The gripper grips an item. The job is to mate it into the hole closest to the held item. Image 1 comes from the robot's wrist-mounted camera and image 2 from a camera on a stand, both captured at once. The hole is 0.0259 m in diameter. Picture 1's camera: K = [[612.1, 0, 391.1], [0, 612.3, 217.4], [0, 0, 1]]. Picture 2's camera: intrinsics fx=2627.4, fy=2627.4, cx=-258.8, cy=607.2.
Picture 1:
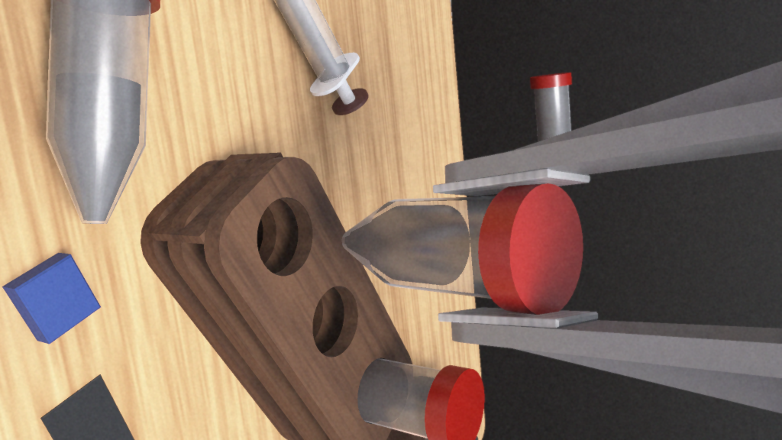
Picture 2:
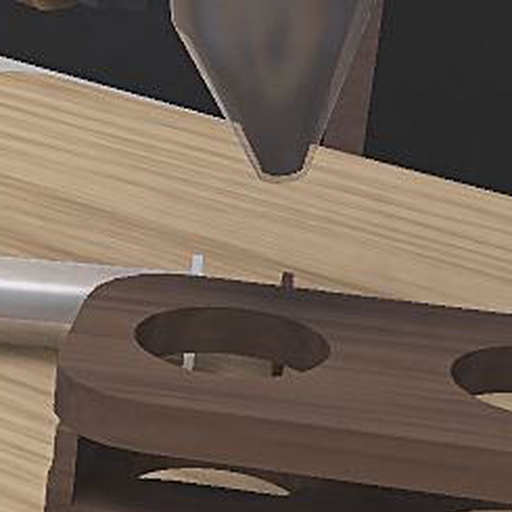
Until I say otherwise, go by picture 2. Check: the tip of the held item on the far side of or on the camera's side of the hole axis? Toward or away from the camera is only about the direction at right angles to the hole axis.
far side

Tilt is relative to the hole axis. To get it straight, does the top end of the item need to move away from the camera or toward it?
Away

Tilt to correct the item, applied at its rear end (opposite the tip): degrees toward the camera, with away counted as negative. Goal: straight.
-8°

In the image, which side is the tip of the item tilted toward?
Right

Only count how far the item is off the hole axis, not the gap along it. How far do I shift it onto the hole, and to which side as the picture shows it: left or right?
3.8 mm to the left

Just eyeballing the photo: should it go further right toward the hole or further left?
It should go further left.
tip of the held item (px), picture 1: (349, 240)
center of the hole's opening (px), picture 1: (286, 236)
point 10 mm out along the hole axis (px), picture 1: (309, 238)
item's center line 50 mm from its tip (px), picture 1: (474, 246)
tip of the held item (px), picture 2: (282, 173)
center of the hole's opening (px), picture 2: (231, 340)
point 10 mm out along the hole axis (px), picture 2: (240, 269)
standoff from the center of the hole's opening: 22.5 mm
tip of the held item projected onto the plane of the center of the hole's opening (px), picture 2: (261, 335)
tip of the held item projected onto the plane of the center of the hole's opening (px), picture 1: (296, 237)
